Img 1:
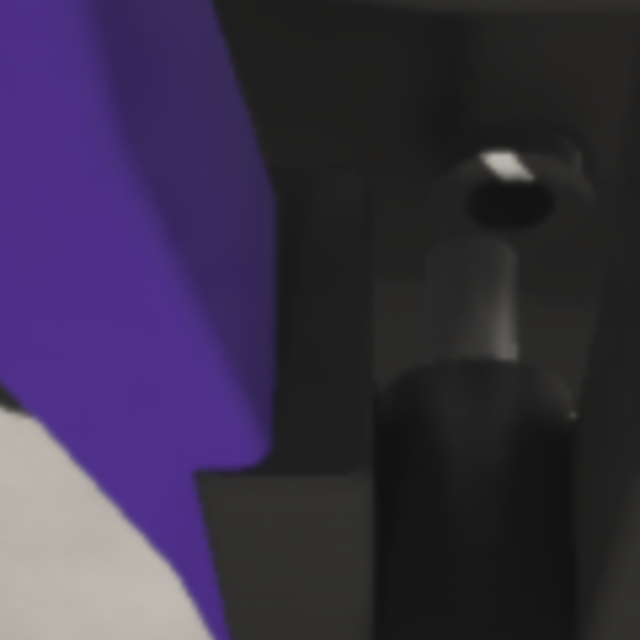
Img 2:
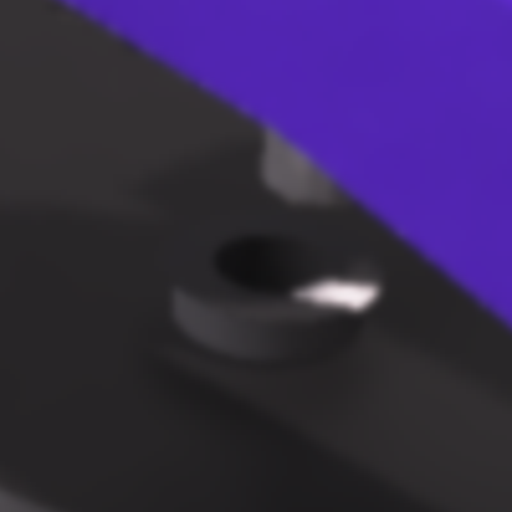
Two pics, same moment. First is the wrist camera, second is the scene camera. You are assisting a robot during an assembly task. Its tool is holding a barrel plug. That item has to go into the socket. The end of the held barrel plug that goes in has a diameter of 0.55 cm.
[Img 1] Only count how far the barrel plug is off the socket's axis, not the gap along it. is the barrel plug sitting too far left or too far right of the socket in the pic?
too far left
